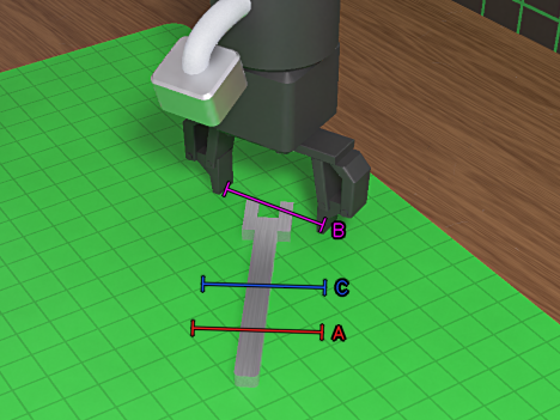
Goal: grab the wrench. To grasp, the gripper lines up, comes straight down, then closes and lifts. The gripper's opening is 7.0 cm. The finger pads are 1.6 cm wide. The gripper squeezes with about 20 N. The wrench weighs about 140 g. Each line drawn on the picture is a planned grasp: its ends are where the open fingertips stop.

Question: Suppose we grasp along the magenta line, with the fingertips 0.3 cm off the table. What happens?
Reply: It swings in the fingers, since they grip too far from its center of mass.
